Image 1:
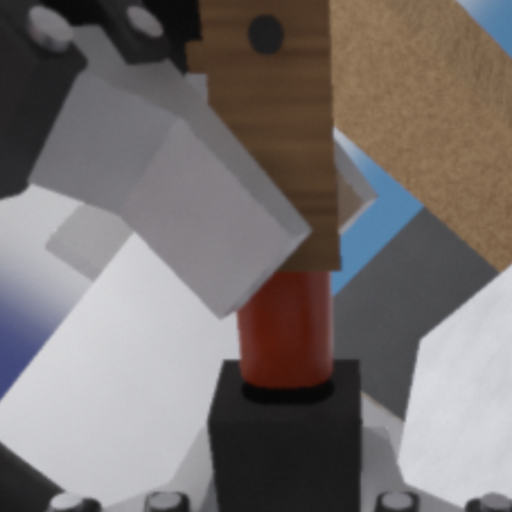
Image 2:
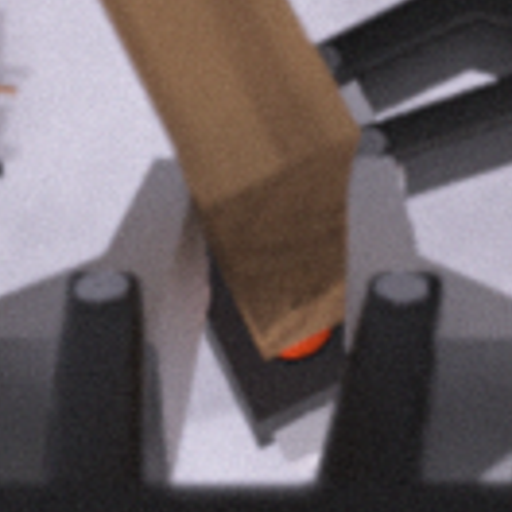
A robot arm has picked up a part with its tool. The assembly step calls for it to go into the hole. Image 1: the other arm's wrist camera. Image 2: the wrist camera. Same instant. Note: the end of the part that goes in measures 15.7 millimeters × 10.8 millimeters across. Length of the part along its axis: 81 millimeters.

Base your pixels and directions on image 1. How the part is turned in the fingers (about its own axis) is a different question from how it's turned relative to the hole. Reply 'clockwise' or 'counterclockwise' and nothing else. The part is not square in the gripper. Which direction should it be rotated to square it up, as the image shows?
clockwise
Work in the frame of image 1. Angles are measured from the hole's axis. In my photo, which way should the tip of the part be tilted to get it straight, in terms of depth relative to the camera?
Away from the camera
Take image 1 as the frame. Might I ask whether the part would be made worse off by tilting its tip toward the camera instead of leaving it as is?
Yes
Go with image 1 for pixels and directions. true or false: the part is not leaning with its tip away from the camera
true
